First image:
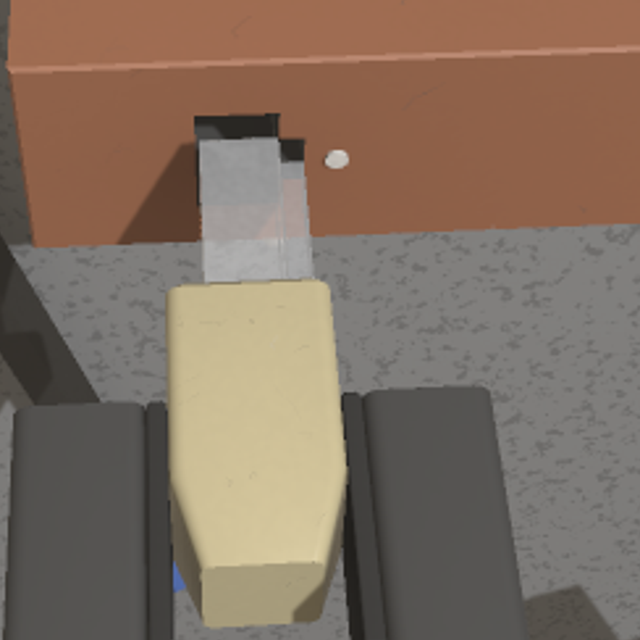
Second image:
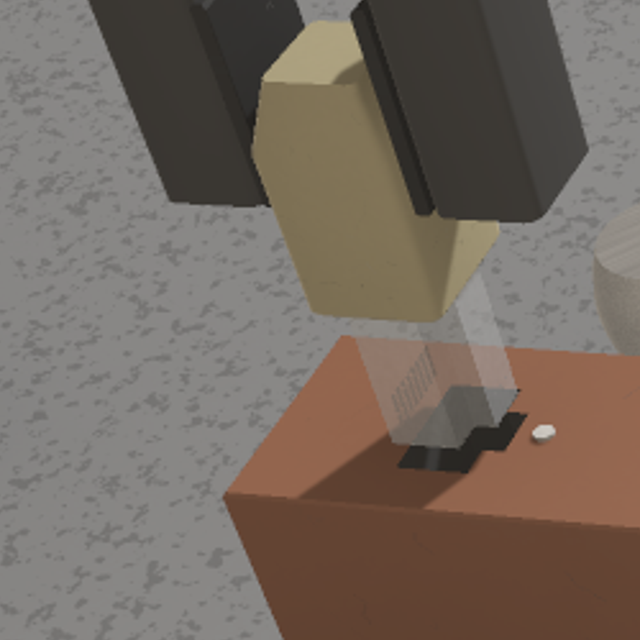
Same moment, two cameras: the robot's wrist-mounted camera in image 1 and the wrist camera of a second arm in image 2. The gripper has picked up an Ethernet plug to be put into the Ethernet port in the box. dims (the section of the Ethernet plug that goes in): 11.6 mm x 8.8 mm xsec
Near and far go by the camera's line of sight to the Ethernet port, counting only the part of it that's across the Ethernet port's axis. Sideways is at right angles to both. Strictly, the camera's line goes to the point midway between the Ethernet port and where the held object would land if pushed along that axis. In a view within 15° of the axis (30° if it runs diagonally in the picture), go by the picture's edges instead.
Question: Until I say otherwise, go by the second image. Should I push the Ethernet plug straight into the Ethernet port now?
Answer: Yes. It's lined up and straight, so push it straight in.
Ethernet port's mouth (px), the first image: (237, 161)
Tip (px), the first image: (238, 180)
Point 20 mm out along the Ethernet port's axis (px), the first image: (248, 358)
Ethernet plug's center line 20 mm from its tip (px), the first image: (250, 382)
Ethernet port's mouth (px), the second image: (459, 428)
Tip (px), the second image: (453, 407)
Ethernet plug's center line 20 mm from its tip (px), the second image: (392, 228)
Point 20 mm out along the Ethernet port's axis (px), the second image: (398, 250)
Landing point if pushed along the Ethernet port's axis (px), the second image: (460, 427)
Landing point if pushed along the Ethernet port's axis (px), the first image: (237, 160)

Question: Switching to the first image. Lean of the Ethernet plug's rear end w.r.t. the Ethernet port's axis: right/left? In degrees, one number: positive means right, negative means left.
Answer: 0
